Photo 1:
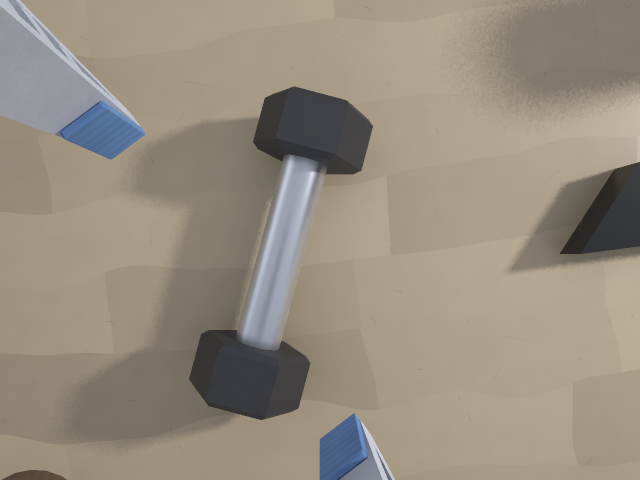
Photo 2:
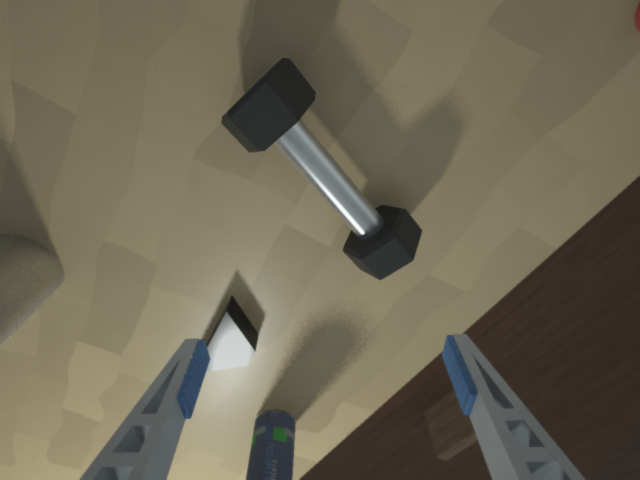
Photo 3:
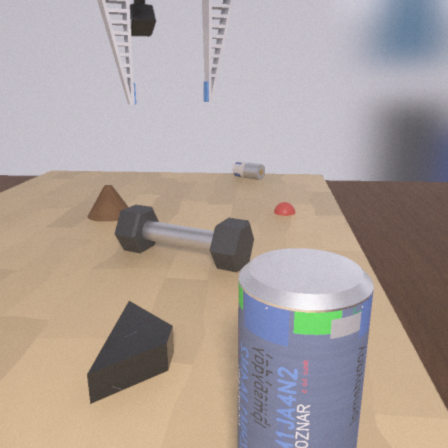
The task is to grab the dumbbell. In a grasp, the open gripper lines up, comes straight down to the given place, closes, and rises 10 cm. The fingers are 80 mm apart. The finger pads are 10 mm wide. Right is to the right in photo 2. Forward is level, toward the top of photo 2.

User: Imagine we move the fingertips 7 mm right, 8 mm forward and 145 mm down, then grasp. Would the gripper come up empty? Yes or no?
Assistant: Yes

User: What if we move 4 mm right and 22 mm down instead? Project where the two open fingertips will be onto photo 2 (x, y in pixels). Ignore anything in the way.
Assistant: (233, 305) and (437, 301)

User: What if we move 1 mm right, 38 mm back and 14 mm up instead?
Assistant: (218, 451) and (438, 448)

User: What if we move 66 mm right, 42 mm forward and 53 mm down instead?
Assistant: (388, 173) and (586, 169)

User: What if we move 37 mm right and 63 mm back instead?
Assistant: (316, 446) and (499, 443)
